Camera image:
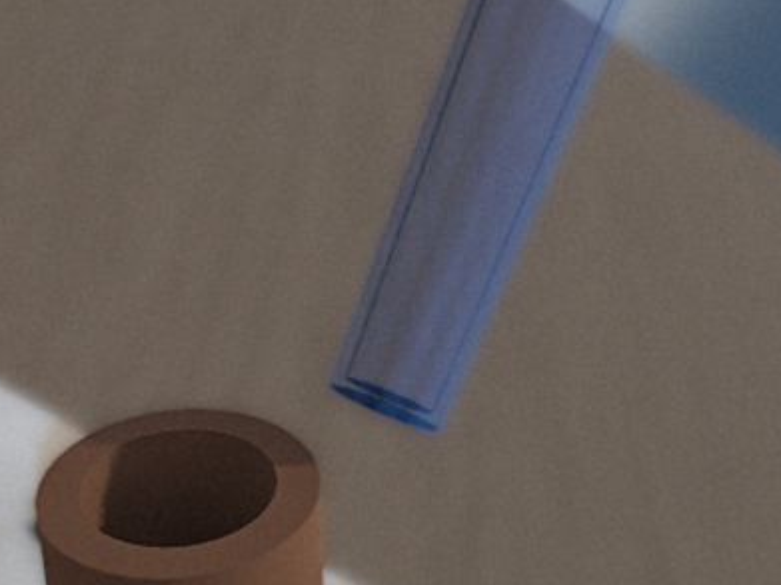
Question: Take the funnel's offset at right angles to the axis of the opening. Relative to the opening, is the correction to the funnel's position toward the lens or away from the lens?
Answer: Toward the lens
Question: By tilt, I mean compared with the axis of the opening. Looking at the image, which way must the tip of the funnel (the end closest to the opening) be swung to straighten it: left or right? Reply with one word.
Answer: right
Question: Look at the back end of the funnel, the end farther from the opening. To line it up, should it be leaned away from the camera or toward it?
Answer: Toward it
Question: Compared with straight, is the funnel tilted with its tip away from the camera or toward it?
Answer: It's tilted with its tip toward the camera.
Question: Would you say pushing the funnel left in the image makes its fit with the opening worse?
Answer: No
